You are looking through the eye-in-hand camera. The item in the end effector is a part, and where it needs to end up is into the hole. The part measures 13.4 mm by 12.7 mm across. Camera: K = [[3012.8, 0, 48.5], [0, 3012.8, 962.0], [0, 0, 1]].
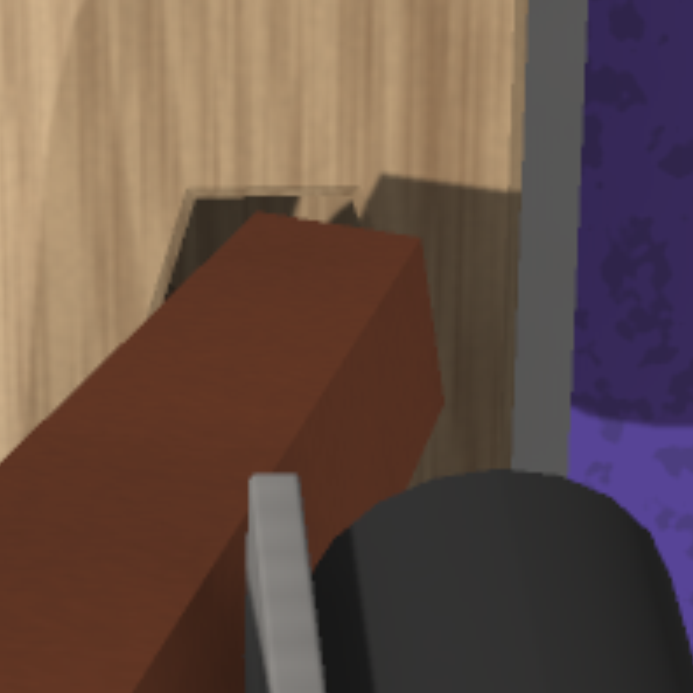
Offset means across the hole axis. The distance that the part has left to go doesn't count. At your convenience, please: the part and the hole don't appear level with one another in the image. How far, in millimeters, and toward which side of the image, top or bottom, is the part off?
Toward the top, 2.6 mm
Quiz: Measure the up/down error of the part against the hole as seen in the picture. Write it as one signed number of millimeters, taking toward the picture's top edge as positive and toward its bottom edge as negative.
+2.6 mm
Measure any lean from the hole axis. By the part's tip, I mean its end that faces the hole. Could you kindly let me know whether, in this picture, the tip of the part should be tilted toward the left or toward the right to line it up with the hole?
The tip should be tilted toward the left.
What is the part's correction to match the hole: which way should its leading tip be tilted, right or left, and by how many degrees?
Left, 8 degrees
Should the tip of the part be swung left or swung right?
It should be swung left.
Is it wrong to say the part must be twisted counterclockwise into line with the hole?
No
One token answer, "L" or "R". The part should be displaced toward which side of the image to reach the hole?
L
